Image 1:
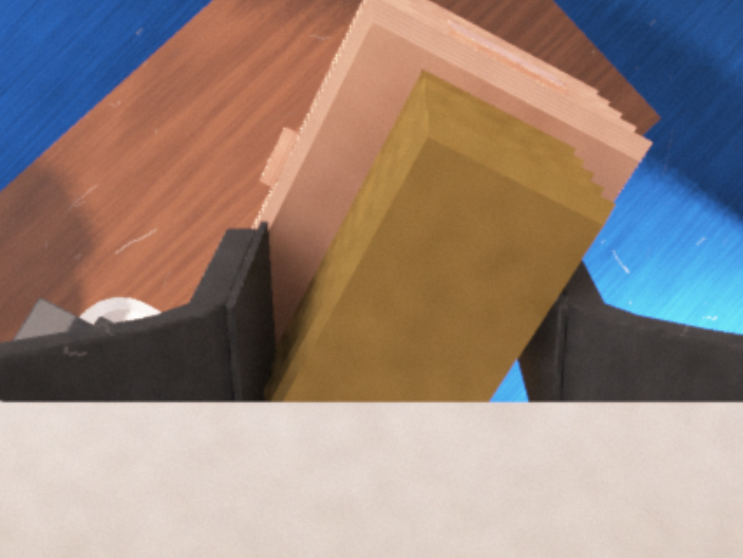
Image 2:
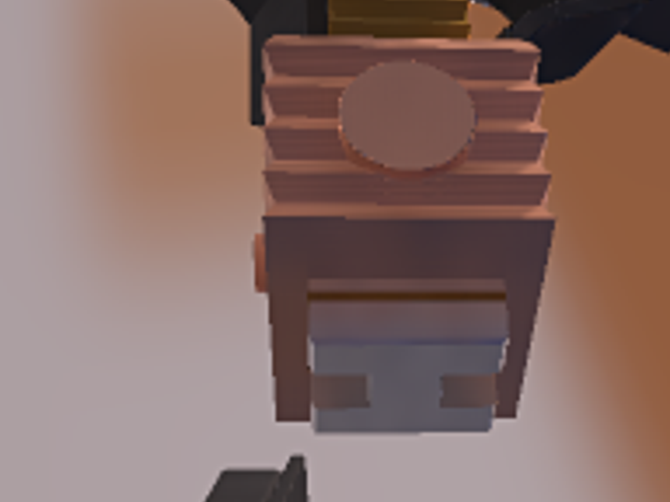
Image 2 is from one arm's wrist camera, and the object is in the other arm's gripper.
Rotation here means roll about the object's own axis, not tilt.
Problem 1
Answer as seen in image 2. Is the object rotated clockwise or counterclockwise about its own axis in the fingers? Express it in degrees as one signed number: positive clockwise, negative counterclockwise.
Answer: -27.3
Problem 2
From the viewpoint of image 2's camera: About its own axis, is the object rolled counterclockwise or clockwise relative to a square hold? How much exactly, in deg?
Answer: counterclockwise, 27.3 degrees
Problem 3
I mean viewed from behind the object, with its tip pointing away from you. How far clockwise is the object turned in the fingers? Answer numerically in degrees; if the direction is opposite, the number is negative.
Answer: 27.3
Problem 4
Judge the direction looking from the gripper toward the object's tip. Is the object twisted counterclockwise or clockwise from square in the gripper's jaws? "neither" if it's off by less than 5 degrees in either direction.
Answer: clockwise
